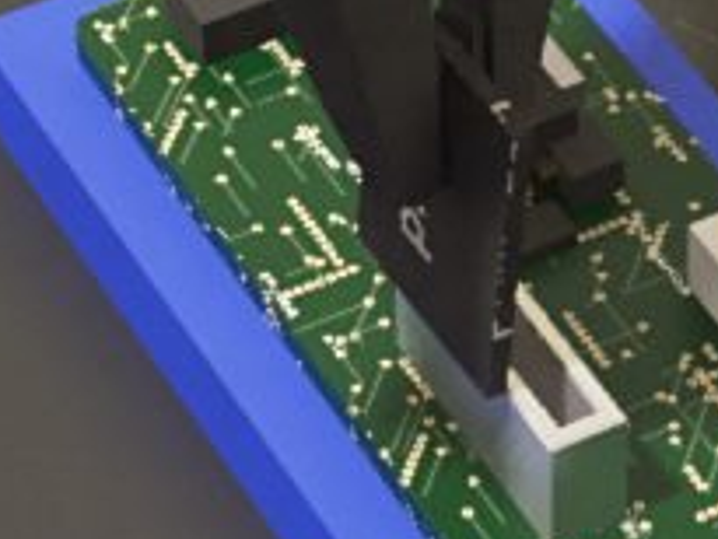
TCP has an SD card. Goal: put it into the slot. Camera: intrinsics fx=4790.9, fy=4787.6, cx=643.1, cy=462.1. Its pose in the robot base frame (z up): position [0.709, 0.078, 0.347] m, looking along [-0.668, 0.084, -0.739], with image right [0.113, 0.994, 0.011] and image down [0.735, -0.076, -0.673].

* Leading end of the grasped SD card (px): (430,315)
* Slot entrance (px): (509,328)
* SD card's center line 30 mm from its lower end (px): (452,68)
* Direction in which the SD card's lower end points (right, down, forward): [-0.10, 0.70, 0.71]
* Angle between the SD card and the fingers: 12 degrees
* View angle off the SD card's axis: 46 degrees
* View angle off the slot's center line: 44 degrees
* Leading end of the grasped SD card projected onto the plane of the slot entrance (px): (430,318)
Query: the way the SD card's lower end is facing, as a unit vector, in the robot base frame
[0.03, -0.09, -1.00]
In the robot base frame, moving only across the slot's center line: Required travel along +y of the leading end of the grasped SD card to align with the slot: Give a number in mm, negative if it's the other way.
7.1
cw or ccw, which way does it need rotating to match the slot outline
cw
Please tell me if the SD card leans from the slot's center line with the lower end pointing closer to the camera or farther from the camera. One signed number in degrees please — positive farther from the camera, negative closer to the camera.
-2
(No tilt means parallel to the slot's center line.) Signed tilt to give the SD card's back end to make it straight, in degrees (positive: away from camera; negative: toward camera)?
-2°
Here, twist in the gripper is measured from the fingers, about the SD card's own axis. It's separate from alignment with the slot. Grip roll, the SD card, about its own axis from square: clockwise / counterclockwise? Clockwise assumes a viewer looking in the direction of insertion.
Clockwise
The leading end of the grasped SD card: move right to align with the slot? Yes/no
Yes
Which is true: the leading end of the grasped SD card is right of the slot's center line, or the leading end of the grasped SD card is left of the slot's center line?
Left
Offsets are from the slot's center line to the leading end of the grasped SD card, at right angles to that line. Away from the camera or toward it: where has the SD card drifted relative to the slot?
Away from it
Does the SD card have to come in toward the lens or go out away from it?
in
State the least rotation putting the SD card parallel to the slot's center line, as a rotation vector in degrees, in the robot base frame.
[5, 2, 0]
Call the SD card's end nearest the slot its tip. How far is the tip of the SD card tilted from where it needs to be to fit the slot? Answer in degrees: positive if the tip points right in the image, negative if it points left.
-5°
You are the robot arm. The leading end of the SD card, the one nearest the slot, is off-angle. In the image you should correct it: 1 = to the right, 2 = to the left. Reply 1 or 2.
1
